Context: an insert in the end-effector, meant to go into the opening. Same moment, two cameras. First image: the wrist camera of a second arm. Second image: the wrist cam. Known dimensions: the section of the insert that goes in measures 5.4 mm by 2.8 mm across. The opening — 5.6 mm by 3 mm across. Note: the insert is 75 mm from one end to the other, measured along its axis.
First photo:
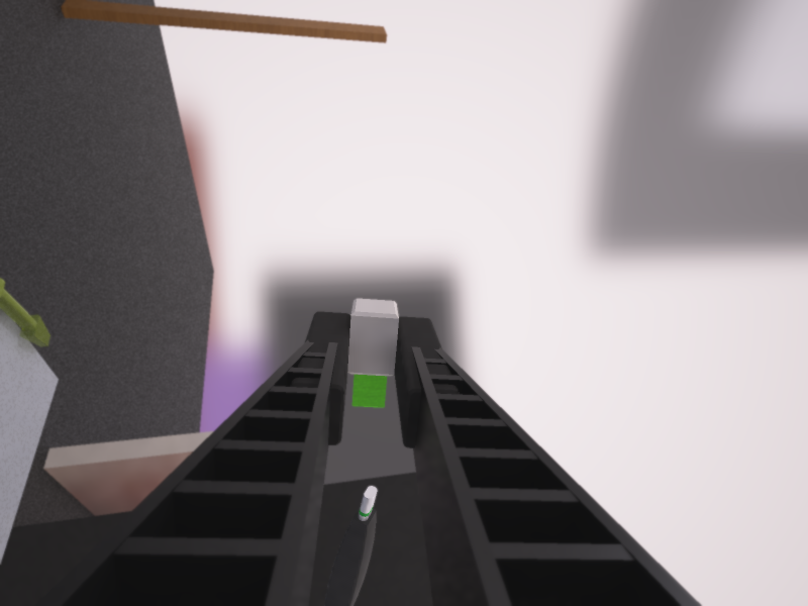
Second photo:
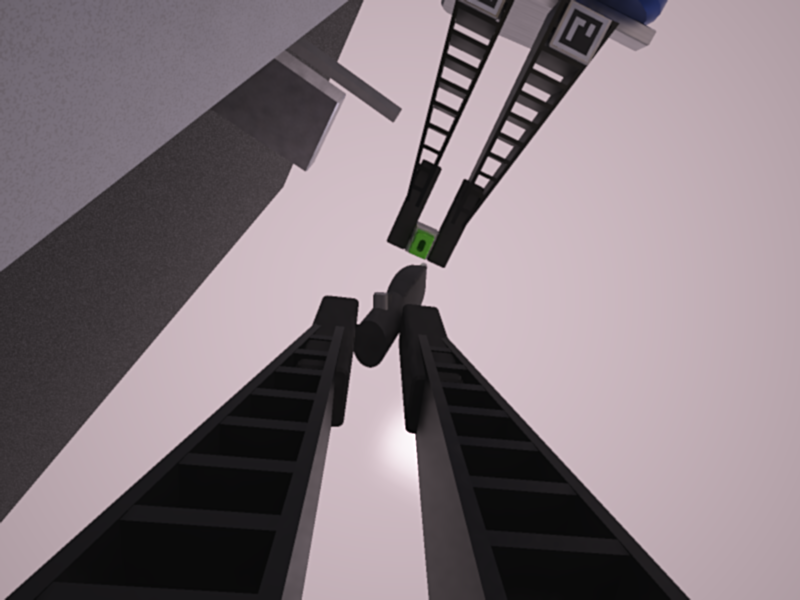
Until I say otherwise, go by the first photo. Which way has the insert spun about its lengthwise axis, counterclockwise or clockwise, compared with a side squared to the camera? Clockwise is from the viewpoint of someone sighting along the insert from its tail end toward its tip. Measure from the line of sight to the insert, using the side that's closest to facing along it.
counterclockwise
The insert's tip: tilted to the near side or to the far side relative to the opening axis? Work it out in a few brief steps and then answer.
Tip at (370, 492)
30 mm back along its center line: (349, 572)
If it were straight, that would be at (363, 581)
The difference has a component of 6.6 px to the far side
At about 2.81 px/mm, that's 6.6 / 2.81 = 2.3 mm
Its tail end leans asin(2.3 / 30) = 4° that way, so its tip points to the near side
=> near side
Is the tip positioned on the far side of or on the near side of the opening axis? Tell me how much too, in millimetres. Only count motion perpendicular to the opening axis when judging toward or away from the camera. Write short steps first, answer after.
Tip at (370, 492), opening at (368, 398)
Gap along the axis ≈ 29.7 mm
Pushed straight in, it lands at (378, 392)
Its miss has a component of 5.8 px to the far side
Scale that way ≈ 1.77 px/mm
Offset = 5.8 / 1.77 = 3.3 mm
=> far side, 3.3 mm
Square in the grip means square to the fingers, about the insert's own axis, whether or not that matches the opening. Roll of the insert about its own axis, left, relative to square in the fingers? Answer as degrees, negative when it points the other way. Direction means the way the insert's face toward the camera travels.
5
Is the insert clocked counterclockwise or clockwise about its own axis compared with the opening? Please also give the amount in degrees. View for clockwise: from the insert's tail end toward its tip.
counterclockwise, 21°
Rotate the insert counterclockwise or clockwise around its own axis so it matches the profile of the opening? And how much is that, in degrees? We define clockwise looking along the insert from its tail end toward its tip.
clockwise, 21°
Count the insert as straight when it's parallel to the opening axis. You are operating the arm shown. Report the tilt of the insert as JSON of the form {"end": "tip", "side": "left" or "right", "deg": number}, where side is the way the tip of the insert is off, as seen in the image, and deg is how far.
{"end": "tip", "side": "right", "deg": 8}
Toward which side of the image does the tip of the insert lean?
Right
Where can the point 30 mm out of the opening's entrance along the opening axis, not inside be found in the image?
(360, 500)
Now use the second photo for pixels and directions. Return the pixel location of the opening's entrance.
(421, 245)
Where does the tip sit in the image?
(423, 269)
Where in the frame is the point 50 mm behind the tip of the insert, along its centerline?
(393, 310)
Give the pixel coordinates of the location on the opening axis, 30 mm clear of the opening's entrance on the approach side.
(420, 259)
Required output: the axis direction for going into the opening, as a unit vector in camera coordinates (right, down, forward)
[0.05, -0.28, 0.96]
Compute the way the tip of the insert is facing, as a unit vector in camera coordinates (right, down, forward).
[0.21, -0.29, 0.93]
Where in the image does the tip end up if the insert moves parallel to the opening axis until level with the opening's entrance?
(423, 254)
